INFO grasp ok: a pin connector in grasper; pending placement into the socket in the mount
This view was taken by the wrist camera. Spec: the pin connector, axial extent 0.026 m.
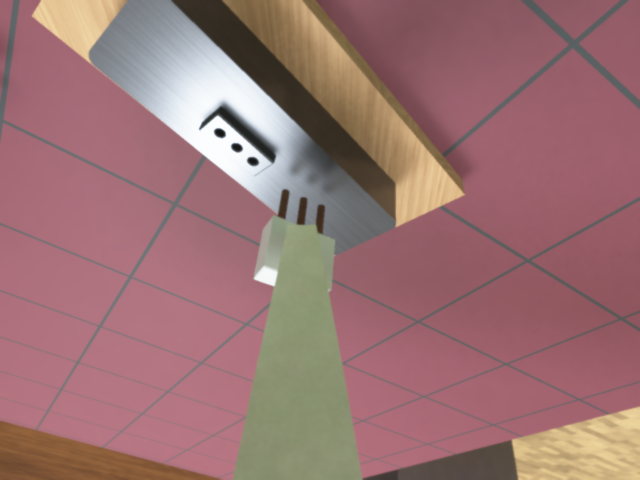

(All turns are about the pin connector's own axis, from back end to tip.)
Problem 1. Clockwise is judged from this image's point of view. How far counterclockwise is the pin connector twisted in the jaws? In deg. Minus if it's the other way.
-29
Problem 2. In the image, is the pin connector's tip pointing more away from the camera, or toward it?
away
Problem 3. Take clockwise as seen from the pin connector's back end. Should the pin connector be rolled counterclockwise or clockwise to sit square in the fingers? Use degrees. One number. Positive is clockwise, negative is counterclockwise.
-29
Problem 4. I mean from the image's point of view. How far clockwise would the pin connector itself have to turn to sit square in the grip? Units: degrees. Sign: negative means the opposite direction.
-29
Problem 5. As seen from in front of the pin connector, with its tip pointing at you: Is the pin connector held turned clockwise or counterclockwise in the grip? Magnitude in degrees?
counterclockwise, 29 degrees
